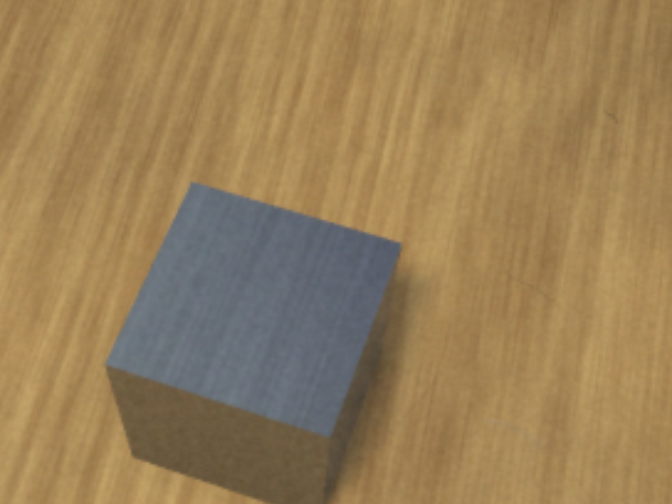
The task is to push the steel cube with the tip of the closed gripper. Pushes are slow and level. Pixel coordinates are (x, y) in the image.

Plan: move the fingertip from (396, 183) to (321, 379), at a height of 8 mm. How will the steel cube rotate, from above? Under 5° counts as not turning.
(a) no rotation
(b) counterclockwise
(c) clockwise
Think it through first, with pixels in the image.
In the image, it goes mostly down.
The center of mass is at (258, 357). Projected to the push's height, it's at (259, 385).
The push's line passes right of the center of mass.
Pushing down, right of the center of mass, turns it clockwise.
Answer: c
